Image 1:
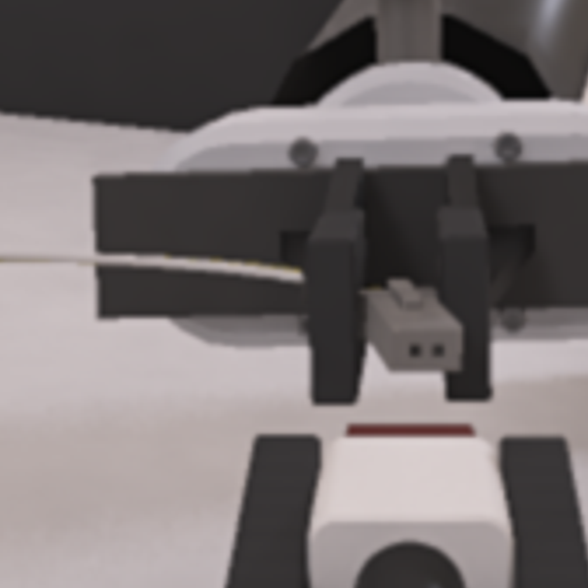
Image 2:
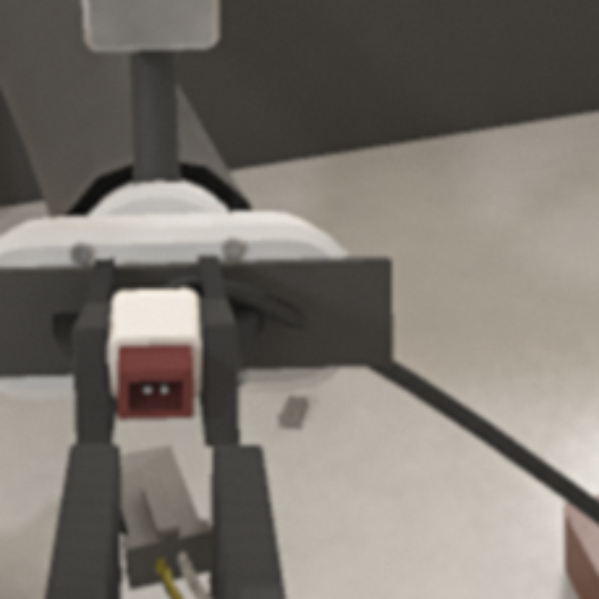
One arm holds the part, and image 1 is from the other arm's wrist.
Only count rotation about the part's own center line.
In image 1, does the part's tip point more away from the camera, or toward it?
Toward
